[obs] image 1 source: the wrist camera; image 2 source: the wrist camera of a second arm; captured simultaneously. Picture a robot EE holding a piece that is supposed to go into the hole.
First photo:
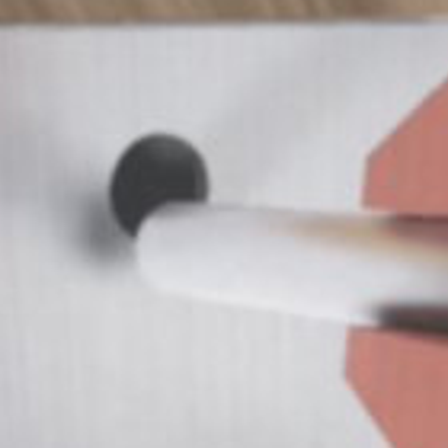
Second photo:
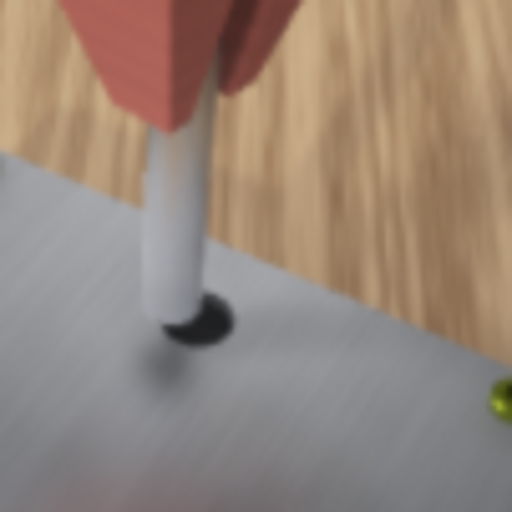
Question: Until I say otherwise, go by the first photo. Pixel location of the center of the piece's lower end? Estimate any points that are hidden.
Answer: [178, 247]
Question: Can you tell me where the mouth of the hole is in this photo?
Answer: [160, 189]
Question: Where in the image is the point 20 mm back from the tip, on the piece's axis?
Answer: [327, 263]
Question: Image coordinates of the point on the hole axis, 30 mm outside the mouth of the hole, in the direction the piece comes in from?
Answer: [406, 244]
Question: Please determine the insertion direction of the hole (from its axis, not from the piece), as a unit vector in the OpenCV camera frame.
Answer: [-0.67, -0.18, 0.72]
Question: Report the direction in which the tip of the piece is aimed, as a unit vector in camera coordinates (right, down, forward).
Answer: [-0.64, -0.08, 0.76]
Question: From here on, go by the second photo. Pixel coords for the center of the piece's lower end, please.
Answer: [170, 303]
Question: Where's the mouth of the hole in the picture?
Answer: [197, 318]
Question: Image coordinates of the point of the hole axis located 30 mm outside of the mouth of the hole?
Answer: [211, 120]
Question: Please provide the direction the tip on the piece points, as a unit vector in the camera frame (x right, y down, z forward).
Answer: [-0.02, 0.66, 0.75]
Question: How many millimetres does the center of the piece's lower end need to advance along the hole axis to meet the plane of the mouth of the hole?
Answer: 5 mm
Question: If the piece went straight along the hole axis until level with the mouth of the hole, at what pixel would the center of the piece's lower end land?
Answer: [169, 333]
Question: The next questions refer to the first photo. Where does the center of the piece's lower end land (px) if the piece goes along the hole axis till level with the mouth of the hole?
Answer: [143, 238]
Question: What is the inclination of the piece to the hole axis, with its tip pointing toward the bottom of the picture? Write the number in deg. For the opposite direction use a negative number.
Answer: 5
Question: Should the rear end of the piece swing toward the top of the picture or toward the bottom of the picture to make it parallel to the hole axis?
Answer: Down
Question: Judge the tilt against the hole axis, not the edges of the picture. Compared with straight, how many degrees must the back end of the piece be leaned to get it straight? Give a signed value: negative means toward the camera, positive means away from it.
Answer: +4°
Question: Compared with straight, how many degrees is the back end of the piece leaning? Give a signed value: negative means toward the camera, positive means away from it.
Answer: -4°
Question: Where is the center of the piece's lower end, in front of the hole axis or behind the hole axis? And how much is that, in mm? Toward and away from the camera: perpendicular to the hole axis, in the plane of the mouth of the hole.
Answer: 0 mm
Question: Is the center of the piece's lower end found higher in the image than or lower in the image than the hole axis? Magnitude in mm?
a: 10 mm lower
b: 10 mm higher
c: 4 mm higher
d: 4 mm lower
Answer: d
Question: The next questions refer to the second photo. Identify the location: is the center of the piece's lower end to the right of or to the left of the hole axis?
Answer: Left
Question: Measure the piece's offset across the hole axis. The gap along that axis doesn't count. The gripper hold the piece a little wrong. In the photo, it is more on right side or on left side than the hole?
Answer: Left side
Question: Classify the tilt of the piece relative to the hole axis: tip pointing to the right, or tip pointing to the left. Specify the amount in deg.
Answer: 1 degree left
